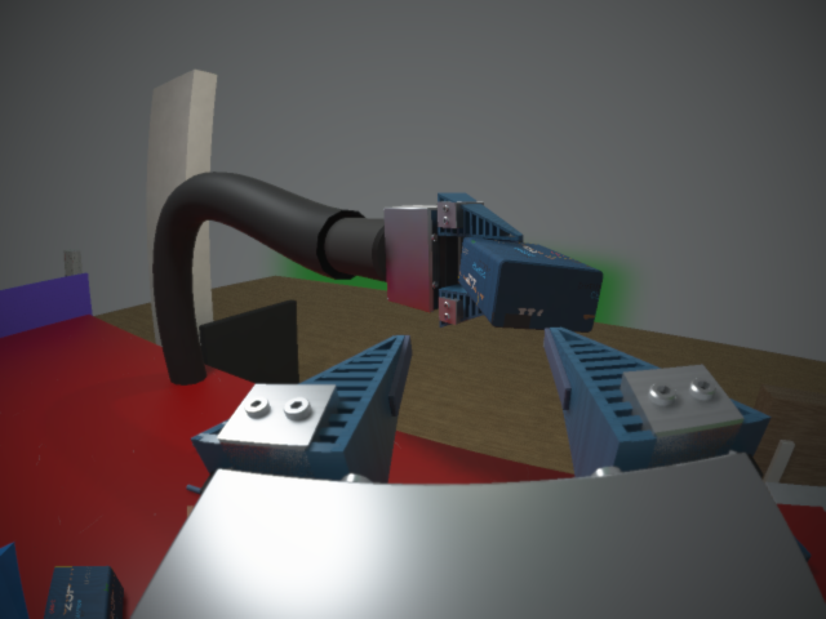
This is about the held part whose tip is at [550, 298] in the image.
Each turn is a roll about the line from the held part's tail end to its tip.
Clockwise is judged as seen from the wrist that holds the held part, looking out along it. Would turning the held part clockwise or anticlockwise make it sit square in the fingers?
Clockwise
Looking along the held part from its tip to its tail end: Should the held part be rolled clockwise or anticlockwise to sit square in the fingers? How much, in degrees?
Anticlockwise, 7 degrees
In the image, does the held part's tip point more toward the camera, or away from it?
Toward
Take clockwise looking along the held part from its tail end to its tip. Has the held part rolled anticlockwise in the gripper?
Yes
